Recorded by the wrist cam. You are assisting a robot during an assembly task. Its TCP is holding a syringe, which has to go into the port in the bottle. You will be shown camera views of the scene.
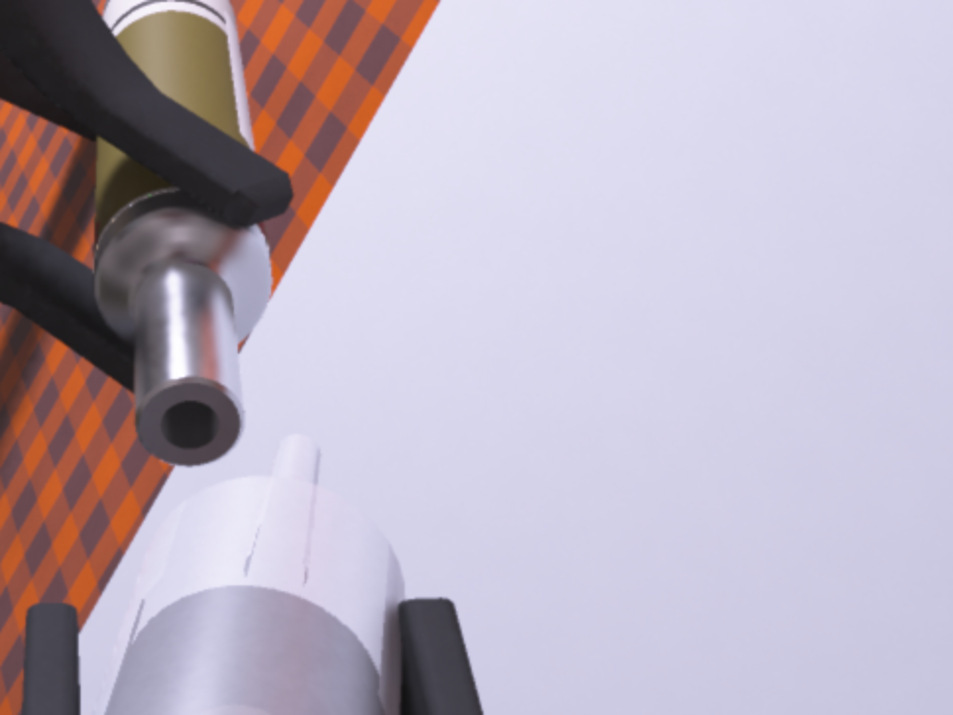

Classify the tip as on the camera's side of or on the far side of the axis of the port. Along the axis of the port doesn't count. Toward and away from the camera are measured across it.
Camera's side

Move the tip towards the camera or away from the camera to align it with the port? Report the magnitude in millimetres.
Away, 1 mm

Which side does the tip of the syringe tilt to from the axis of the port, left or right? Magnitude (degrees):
Right, 9°

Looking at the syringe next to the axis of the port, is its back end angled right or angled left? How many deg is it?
Left, 9°

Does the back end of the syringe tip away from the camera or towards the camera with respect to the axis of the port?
Towards

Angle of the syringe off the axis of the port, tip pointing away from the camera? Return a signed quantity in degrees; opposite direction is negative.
10

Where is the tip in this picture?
(298, 454)

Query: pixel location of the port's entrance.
(190, 425)

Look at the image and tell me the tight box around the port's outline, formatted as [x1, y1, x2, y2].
[160, 400, 219, 449]

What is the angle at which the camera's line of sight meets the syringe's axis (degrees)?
26°

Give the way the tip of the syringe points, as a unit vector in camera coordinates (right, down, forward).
[0.21, -0.41, 0.89]

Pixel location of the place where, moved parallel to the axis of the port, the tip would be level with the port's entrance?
(290, 400)
